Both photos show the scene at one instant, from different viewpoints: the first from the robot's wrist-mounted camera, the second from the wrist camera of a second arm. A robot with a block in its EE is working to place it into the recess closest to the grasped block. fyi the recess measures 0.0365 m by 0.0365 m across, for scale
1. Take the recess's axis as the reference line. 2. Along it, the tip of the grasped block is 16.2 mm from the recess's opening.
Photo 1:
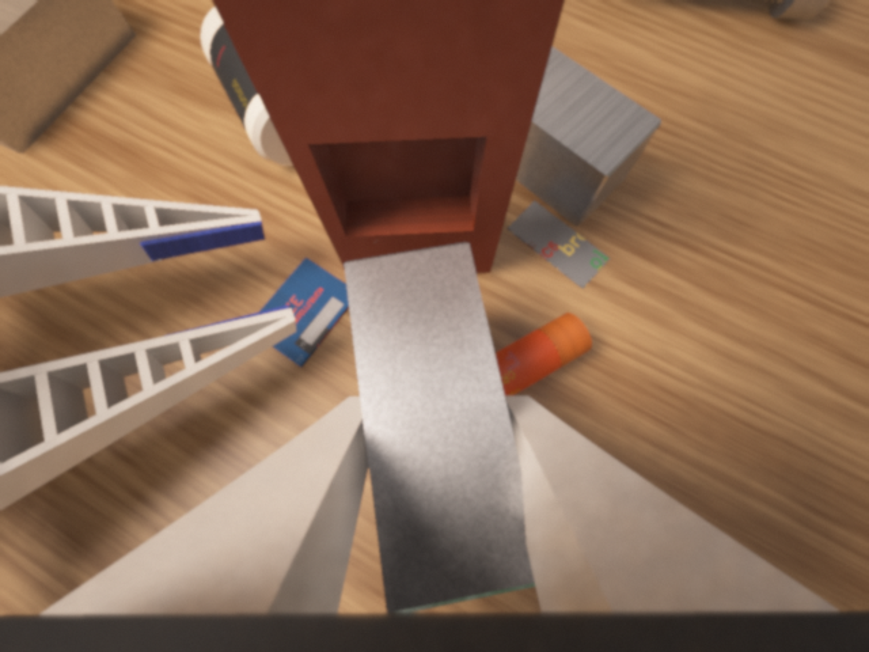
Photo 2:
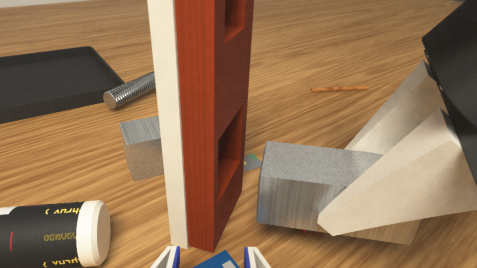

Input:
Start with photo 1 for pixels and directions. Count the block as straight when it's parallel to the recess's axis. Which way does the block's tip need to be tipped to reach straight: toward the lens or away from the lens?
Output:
Toward the lens, by 2°.
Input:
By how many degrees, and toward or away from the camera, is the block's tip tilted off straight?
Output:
2 degrees, away from the camera.
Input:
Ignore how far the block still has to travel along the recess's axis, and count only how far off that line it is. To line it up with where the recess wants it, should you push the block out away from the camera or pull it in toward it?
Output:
Pull in
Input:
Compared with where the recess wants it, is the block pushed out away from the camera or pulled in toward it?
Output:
Pushed out
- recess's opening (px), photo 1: [404, 195]
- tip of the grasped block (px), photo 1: [410, 278]
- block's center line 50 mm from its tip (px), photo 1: [445, 475]
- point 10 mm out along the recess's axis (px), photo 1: [405, 231]
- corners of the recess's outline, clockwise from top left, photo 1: [307, 144], [487, 136], [473, 230], [346, 236]
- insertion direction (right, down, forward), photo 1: [-0.05, -0.95, 0.29]
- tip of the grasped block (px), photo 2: [260, 180]
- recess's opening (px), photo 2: [230, 152]
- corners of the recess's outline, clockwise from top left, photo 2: [243, 103], [240, 161], [217, 204], [218, 140]
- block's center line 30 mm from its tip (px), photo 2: [321, 188]
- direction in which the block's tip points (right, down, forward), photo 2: [-0.98, -0.11, 0.14]
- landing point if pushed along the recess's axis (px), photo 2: [230, 173]
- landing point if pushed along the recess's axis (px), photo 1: [408, 223]
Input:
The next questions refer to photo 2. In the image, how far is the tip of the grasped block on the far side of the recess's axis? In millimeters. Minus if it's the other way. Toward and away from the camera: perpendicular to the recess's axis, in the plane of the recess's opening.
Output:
+8
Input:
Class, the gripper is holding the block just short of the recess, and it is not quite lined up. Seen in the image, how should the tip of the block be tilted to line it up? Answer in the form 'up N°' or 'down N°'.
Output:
up 6°
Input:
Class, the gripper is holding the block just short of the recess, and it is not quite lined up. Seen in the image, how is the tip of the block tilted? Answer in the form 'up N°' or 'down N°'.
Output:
down 6°
